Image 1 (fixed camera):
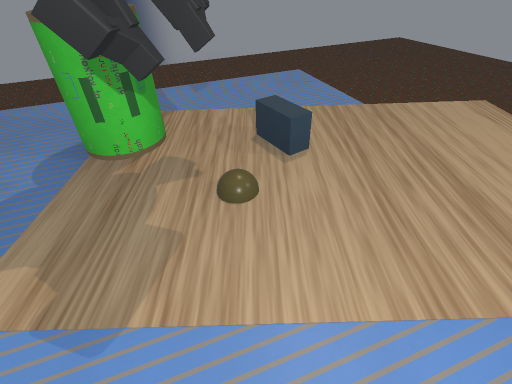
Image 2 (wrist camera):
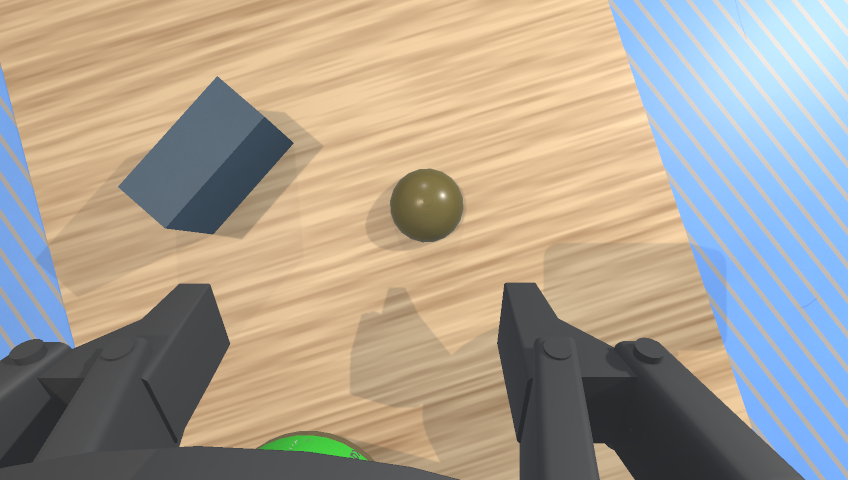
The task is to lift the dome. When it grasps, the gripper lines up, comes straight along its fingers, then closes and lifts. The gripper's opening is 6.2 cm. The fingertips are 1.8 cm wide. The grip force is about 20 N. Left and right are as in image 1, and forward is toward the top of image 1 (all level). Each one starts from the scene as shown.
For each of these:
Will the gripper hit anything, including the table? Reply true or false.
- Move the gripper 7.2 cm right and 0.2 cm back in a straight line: false
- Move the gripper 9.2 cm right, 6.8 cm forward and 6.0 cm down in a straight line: true
